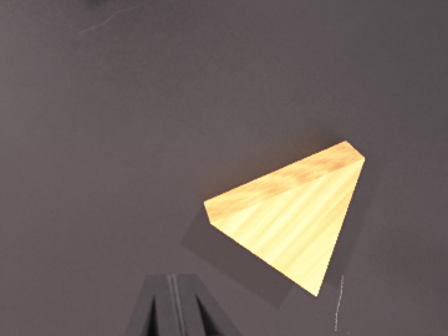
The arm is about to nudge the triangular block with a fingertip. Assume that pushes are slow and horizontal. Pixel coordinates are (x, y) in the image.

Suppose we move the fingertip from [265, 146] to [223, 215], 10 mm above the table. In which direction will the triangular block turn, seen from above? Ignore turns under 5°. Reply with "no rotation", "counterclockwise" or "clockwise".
counterclockwise

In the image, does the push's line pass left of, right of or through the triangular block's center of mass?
Left of it

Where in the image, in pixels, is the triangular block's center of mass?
[290, 217]
